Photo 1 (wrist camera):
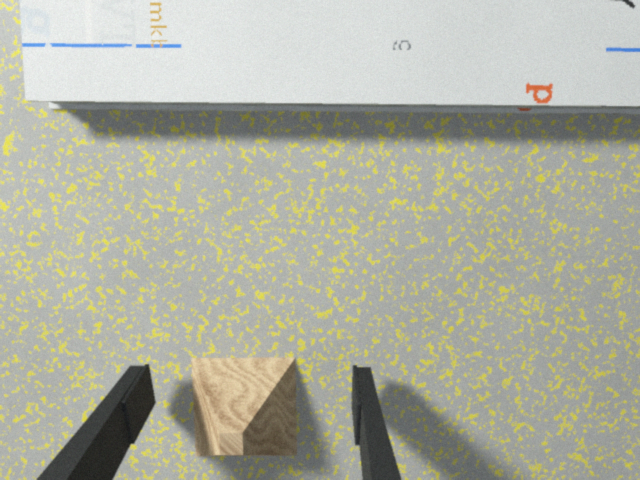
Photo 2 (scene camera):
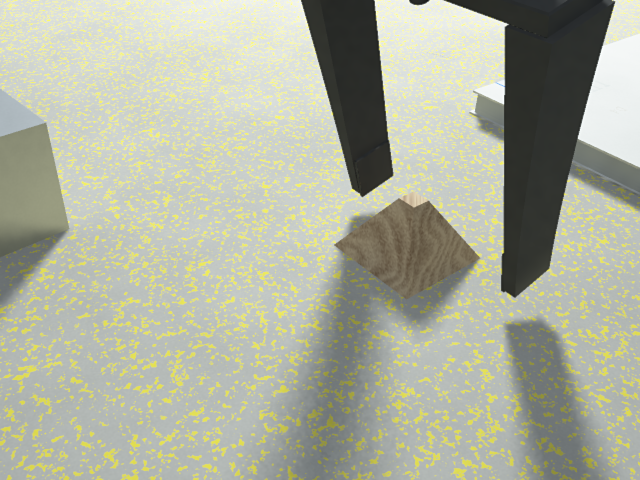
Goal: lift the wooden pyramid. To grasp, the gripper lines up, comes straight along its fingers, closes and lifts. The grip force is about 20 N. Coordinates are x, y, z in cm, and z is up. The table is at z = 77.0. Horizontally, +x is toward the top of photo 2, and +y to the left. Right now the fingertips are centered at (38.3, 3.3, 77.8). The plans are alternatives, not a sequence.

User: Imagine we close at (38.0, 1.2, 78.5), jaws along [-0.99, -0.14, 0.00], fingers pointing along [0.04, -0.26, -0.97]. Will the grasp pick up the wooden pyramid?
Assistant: No.

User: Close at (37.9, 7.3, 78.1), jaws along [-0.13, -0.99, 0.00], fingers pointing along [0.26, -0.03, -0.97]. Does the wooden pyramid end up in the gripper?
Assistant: No

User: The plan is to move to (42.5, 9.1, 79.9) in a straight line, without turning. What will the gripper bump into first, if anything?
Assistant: The wooden pyramid
